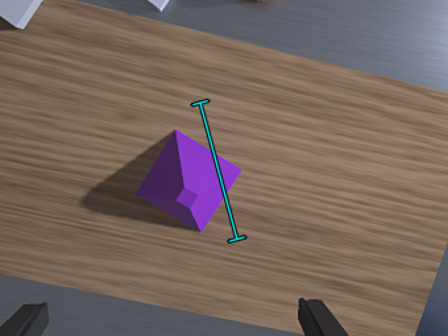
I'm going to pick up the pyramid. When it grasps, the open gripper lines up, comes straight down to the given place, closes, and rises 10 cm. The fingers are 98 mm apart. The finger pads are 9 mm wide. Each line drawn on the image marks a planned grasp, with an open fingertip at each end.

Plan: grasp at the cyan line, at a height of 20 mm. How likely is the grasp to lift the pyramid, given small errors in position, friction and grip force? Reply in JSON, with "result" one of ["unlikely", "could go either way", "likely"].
{"result": "unlikely"}
